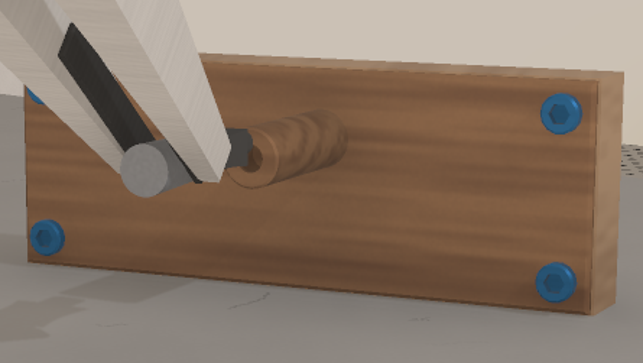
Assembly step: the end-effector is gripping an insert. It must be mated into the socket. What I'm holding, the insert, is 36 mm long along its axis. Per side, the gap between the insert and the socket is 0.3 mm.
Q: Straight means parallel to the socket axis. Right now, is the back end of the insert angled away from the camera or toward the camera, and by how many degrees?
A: Toward the camera, 2 degrees

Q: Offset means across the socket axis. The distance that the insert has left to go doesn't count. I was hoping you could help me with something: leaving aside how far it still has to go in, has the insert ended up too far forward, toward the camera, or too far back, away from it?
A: forward

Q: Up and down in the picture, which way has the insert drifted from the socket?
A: Up
